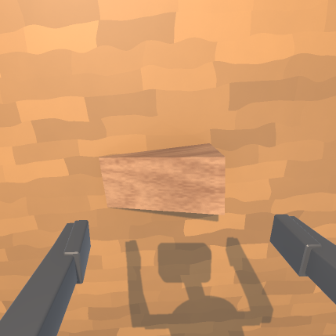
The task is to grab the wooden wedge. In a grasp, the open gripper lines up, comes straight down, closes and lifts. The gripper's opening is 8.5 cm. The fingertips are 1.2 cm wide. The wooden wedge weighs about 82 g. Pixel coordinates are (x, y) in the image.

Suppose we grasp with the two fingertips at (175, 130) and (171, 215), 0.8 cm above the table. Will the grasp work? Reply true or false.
true
